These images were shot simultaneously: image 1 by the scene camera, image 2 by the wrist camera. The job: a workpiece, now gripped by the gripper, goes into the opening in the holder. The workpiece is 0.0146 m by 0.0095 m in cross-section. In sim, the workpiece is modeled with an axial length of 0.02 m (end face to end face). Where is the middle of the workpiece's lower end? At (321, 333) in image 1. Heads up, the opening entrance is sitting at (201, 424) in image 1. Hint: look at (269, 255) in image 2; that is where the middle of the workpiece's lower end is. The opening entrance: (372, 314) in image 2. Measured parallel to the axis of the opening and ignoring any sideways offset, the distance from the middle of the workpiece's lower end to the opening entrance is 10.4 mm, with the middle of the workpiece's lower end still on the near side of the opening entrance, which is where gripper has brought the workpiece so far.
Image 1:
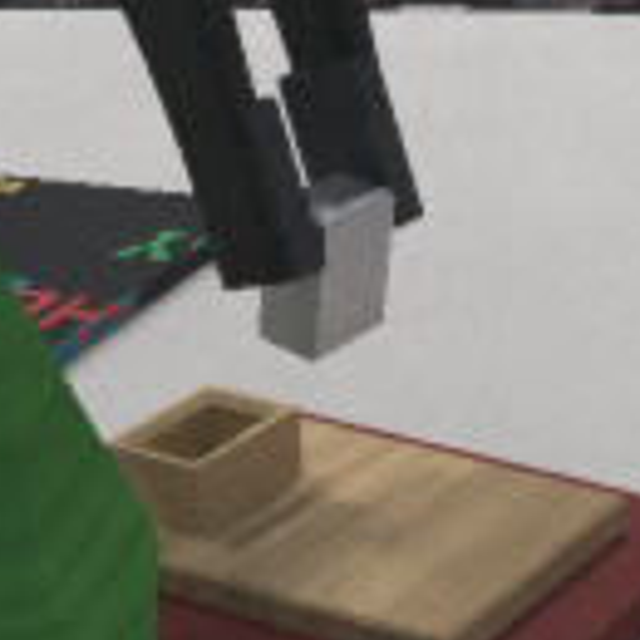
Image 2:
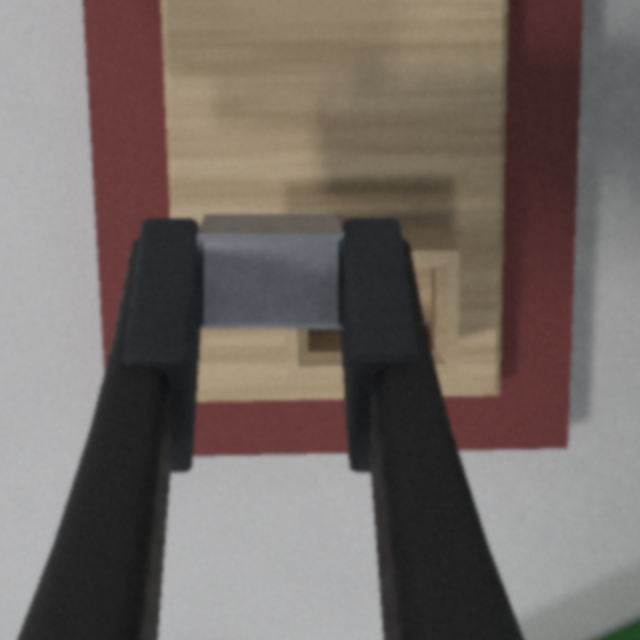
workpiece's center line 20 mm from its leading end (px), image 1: (332, 198)
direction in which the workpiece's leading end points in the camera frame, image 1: [-0.12, 0.91, 0.39]
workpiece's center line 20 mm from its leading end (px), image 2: (271, 282)
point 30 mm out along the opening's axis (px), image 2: (392, 418)
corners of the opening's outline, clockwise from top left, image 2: (307, 274), (437, 271), (436, 353), (308, 356)
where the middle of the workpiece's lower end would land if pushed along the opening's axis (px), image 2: (269, 227)
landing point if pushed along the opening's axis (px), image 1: (326, 405)

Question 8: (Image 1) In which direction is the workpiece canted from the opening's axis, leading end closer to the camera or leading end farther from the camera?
farther

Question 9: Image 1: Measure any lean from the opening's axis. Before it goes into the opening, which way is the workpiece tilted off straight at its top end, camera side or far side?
Camera side

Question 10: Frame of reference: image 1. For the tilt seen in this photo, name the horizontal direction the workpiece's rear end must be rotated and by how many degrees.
Left, 8°

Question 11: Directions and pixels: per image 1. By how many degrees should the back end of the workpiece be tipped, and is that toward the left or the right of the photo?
8°, toward the left.

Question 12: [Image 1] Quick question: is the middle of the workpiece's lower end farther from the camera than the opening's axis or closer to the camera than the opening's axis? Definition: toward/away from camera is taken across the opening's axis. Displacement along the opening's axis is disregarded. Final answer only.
farther

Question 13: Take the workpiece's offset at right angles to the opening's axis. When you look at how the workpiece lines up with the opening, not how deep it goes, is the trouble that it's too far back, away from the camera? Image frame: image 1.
Yes

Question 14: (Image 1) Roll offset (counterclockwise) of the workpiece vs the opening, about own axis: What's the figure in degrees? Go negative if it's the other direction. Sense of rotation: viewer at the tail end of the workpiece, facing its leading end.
-1

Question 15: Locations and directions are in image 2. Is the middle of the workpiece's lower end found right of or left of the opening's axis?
left

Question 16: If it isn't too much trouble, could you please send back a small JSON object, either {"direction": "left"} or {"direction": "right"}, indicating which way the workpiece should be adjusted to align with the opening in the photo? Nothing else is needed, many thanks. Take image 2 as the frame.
{"direction": "right"}

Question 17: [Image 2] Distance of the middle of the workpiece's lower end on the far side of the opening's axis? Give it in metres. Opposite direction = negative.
-0.0123
